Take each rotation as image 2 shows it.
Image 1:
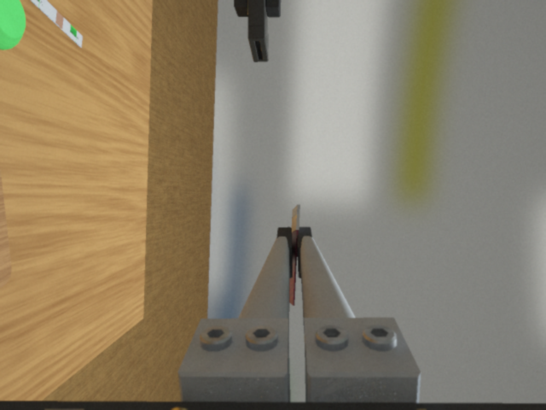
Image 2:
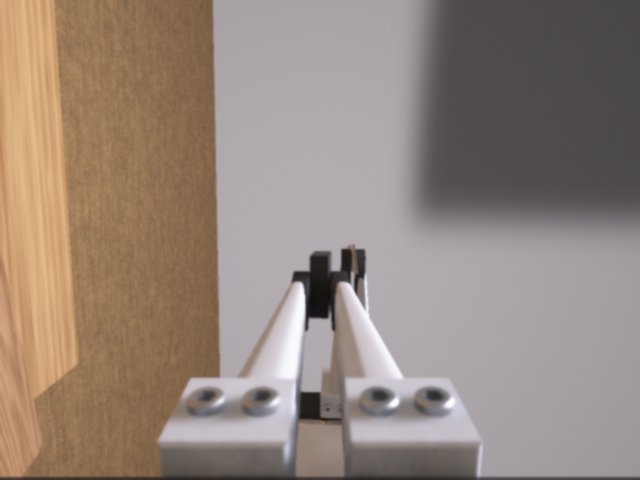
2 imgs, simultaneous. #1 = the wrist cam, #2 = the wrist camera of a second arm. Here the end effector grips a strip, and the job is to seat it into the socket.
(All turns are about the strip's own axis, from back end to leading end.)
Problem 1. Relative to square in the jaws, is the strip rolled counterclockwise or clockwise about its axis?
Counterclockwise

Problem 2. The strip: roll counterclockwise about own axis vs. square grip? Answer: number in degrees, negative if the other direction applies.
+7
